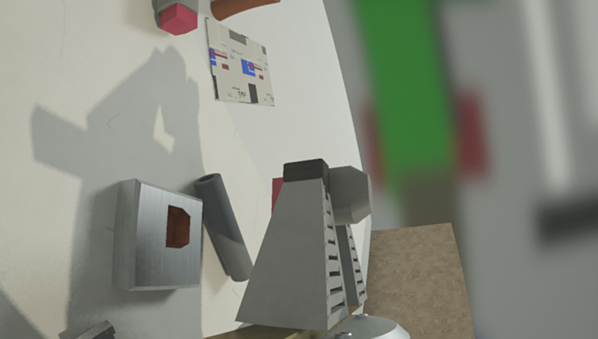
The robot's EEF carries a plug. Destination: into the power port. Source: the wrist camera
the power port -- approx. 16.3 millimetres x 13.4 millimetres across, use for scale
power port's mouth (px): (178, 227)
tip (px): (278, 202)
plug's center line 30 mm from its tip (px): (354, 194)
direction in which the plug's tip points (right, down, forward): [-0.93, 0.12, 0.34]
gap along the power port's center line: 35 mm
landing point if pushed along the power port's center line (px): (209, 207)
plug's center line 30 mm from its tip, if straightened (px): (354, 194)
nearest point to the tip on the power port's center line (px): (254, 226)
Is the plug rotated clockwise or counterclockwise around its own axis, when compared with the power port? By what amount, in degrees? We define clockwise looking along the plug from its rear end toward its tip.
clockwise, 2 degrees
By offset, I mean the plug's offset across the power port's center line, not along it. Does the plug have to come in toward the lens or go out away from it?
in
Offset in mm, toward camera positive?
-20 mm
